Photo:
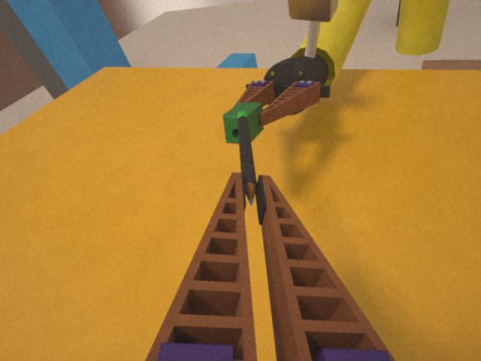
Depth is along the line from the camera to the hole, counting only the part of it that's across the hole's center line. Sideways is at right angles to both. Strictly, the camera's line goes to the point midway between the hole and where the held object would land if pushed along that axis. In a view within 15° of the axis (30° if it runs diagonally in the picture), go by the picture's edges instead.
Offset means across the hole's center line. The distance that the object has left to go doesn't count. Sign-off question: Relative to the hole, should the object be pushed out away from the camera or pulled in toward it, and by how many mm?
Out away from the camera, 22.9 mm
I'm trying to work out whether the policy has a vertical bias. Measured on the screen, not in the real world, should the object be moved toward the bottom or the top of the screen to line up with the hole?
Bottom
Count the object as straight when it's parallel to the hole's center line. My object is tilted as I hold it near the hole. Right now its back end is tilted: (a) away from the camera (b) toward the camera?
b
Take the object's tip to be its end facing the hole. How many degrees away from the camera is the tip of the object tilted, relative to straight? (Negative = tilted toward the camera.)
17°
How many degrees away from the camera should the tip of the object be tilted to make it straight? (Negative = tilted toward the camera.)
-17°
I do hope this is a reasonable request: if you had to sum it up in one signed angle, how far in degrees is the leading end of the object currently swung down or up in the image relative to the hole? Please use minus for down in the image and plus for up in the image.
+19°
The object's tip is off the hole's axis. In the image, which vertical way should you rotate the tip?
Down
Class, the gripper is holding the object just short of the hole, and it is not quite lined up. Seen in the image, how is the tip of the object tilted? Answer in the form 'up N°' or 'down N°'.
up 19°
